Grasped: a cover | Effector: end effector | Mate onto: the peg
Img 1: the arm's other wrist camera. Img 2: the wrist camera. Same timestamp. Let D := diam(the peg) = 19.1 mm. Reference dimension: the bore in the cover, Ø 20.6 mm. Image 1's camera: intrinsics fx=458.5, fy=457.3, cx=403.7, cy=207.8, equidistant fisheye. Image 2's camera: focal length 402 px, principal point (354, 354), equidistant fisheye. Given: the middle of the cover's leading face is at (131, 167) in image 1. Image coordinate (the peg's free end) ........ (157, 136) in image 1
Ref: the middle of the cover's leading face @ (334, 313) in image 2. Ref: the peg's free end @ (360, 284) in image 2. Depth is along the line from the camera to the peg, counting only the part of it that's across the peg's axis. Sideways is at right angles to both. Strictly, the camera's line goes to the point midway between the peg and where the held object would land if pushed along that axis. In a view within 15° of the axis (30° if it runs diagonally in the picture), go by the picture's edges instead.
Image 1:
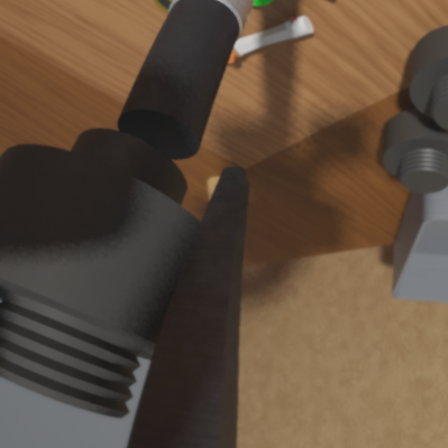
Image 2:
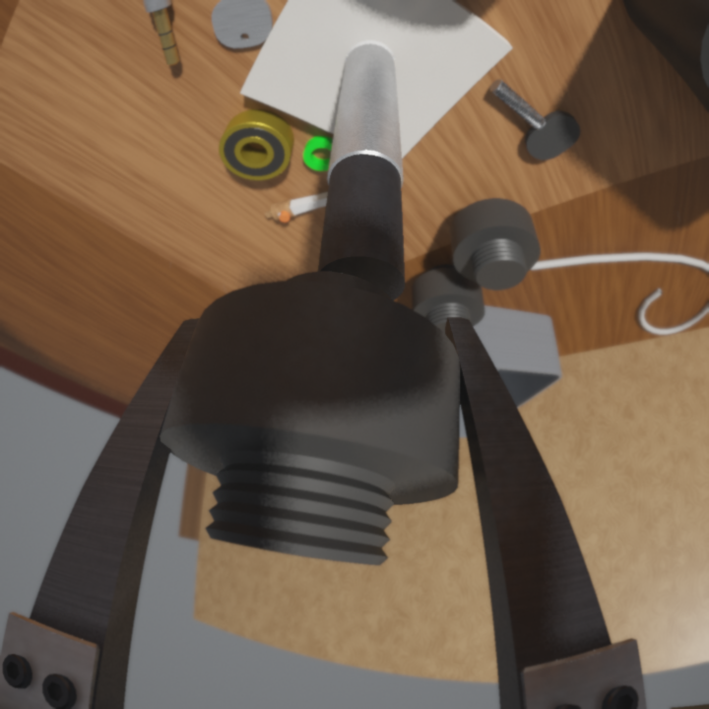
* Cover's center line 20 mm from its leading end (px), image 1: (95, 253)
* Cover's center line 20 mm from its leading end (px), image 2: (319, 400)
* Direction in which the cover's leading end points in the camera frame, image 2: [0.11, -0.86, 0.50]
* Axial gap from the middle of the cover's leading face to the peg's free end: 7 mm
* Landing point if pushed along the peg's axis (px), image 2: (336, 287)
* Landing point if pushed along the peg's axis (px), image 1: (140, 140)

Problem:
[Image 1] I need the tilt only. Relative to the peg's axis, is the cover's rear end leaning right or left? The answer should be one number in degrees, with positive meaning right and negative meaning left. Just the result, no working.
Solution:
-6

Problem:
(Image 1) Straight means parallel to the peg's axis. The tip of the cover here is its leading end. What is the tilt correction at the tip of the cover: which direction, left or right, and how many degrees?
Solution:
Left, 6°

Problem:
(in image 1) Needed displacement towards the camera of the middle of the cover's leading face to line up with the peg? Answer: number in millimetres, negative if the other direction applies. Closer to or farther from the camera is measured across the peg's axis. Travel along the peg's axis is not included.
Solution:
4

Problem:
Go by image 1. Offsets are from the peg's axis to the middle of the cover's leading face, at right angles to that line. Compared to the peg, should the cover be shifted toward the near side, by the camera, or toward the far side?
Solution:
Toward the near side, 4 mm.

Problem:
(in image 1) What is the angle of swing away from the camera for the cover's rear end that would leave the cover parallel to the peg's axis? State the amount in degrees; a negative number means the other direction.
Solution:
1

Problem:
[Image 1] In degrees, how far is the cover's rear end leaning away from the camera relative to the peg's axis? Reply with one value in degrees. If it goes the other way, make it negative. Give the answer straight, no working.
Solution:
-1

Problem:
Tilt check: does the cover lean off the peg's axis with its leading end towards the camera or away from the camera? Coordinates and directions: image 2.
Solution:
Away
